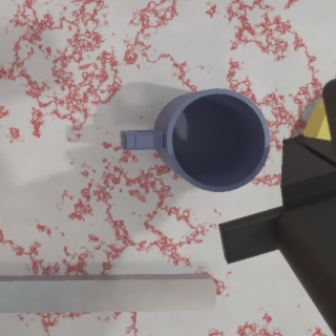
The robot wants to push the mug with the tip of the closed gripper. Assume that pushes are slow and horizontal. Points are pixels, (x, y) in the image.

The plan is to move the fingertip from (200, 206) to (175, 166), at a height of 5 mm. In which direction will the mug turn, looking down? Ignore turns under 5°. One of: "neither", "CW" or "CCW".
CW
